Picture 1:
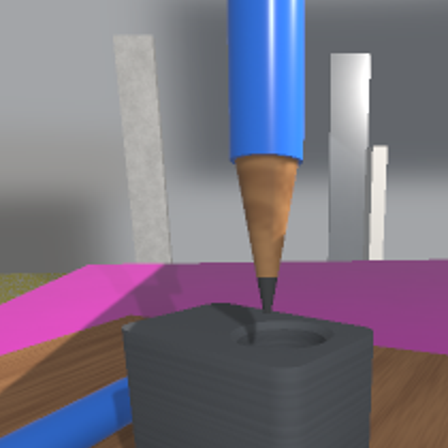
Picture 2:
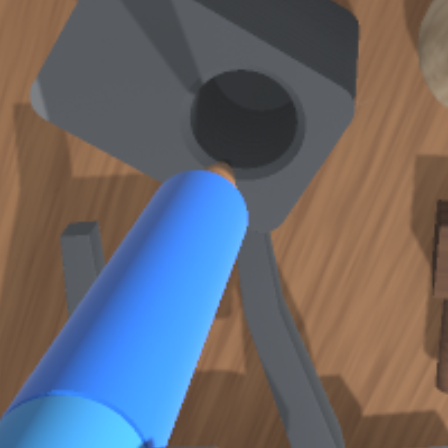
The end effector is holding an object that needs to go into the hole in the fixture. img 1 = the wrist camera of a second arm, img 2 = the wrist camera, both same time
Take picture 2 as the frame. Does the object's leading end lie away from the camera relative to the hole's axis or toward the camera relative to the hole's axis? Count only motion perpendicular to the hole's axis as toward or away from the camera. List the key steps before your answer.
Picture 2: leading end at (227, 162), hole at (242, 123)
Picture 1: leading end at (267, 313), hole at (281, 333)
Let g be the gap along the axis, d the offset away from picture 2's camera, and s the offset to the right in picture 2
s ≈ -0.8 mm
In picture 2 it looks 9.1 mm out along the axis: 0.41 g + 0.91 d = 9.1
In picture 1 it looks 5.1 mm out along the axis: 0.96 g - 0.25 d - 0.11 s = 5.1
Solving: g = 7.0 mm, d = 6.8 mm
So: away

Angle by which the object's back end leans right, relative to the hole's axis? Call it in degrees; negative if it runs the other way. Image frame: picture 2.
-3

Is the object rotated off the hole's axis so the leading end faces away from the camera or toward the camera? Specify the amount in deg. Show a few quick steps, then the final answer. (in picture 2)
If it were straight, the object would be seen about 26° from end-on
It's seen about 18° from end-on
Its back end leans 26 - 18 = 8° toward the camera, so its leading end points away from the camera
So: away, 8 degrees
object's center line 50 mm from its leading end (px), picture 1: (266, 105)
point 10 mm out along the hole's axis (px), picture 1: (281, 297)
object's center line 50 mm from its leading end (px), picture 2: (186, 240)
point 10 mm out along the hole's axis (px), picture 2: (237, 142)
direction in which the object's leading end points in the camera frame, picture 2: [-0.01, -0.23, 0.97]
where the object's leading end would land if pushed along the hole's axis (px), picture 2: (231, 149)
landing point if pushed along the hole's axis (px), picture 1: (268, 340)
